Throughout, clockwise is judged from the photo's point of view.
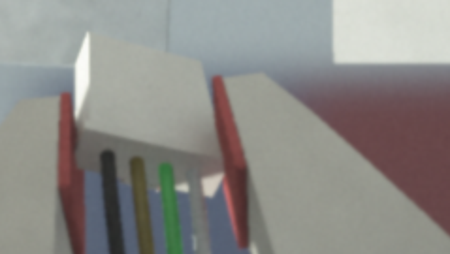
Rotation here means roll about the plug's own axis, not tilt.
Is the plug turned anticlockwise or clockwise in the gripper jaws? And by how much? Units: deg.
clockwise, 25°

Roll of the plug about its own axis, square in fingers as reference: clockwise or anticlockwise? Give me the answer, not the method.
clockwise
